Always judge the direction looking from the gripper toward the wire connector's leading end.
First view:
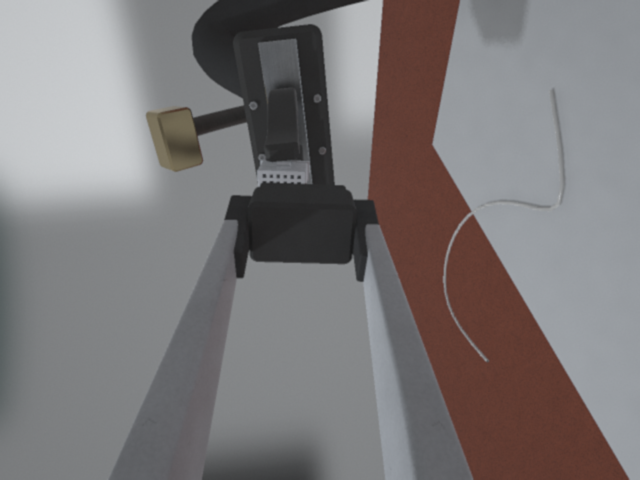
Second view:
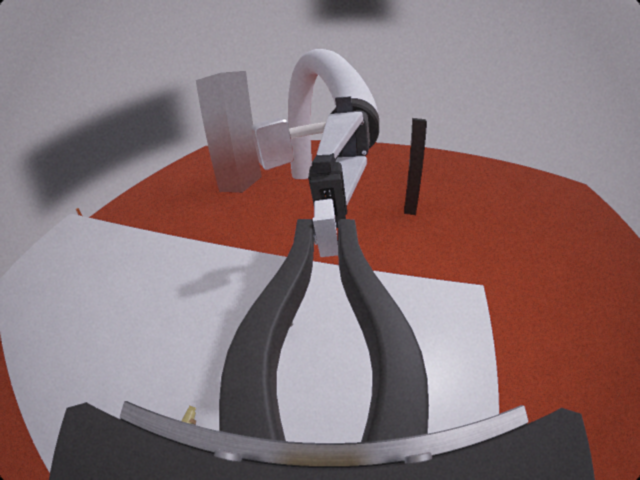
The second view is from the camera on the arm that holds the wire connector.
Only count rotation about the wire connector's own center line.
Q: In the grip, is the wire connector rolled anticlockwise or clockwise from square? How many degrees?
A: anticlockwise, 7.4 deg
